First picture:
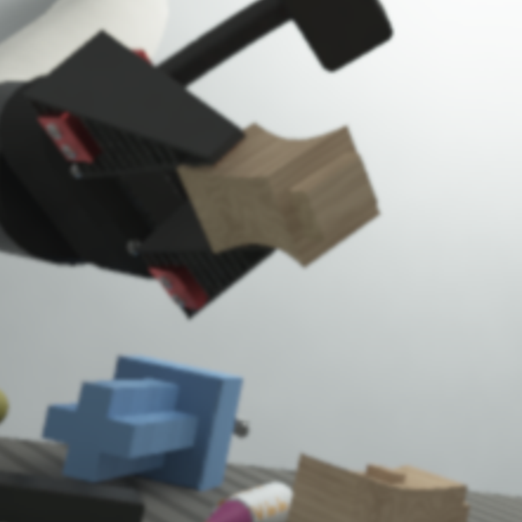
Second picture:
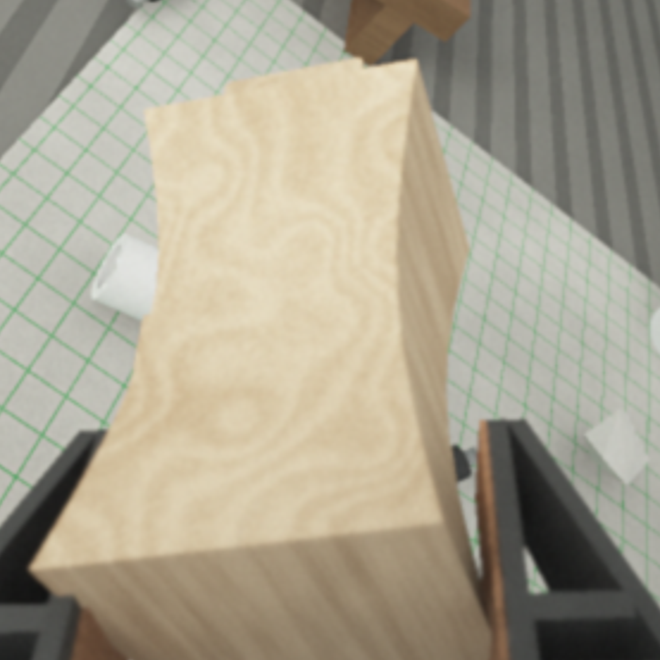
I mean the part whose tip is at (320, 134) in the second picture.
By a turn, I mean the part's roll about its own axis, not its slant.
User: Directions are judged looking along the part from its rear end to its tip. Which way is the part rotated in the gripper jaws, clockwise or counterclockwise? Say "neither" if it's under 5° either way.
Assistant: Counterclockwise
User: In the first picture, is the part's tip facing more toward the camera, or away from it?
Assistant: Toward
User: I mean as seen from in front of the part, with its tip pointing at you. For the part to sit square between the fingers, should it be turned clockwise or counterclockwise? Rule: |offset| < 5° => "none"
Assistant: Counterclockwise
